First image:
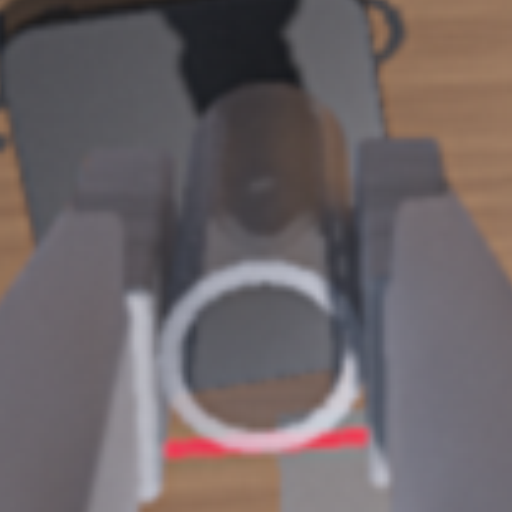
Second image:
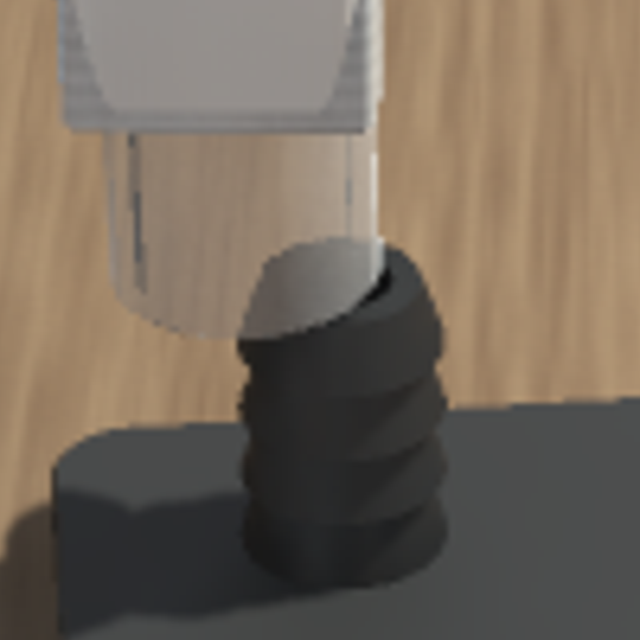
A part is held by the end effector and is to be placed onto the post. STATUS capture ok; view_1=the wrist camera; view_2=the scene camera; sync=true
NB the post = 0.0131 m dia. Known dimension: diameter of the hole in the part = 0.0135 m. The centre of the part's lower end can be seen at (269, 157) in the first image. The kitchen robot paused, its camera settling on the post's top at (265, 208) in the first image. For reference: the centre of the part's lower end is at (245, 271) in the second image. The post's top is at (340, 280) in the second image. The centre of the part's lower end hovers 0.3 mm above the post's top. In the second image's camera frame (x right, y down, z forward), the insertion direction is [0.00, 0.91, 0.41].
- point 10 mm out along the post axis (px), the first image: (264, 248)
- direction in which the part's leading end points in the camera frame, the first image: [-0.10, -0.24, 0.96]
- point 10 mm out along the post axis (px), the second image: (337, 140)
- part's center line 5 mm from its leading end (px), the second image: (242, 201)
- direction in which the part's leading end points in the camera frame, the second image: [0.02, 0.91, 0.41]
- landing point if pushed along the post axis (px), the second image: (245, 275)
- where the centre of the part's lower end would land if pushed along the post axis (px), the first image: (269, 156)
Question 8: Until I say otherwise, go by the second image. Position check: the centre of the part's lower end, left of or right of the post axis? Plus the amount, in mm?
left, 5.9 mm
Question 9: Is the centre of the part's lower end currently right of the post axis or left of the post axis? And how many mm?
left, 5.9 mm
